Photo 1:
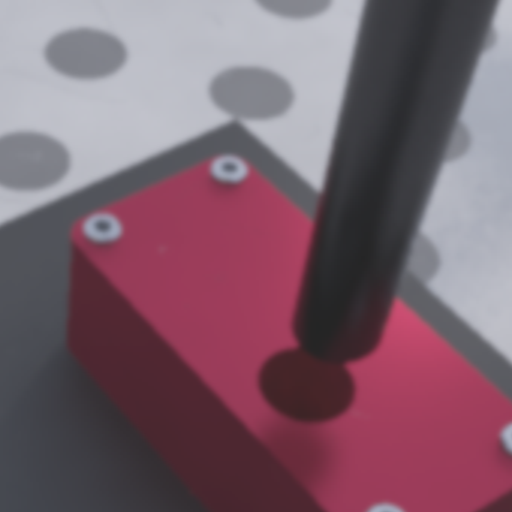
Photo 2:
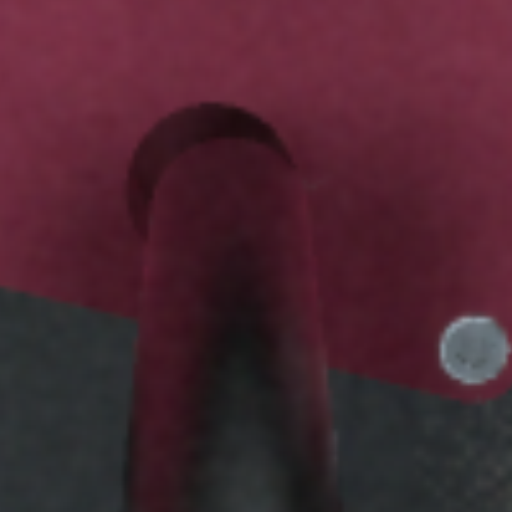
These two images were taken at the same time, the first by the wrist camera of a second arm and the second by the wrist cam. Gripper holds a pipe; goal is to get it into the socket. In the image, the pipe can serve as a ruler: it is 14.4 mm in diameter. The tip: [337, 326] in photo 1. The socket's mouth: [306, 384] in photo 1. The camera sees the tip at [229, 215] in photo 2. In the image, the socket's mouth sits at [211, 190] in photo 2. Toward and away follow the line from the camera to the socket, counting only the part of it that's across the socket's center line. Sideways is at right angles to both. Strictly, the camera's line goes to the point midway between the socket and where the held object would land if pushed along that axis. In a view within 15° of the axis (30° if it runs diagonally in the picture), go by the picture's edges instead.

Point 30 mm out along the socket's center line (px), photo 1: [349, 252]
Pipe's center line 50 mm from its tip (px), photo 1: [411, 68]
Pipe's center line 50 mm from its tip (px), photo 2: [230, 396]
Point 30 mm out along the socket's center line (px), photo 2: [204, 236]
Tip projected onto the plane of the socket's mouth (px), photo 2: [231, 192]
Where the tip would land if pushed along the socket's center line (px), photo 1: [315, 391]
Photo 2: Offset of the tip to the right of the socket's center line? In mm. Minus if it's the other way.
1.9
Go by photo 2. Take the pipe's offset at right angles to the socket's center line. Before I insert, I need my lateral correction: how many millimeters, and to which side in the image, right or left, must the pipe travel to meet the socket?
1.9 mm, left
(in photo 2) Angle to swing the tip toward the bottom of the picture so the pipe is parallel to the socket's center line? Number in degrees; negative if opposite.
7
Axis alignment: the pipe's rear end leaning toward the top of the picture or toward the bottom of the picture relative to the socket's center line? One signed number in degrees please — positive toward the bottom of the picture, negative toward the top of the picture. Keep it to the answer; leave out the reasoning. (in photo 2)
7
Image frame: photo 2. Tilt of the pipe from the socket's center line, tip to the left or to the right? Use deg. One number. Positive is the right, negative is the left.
-1
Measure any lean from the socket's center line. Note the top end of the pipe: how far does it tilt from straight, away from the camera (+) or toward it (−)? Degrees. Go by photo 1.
-7°
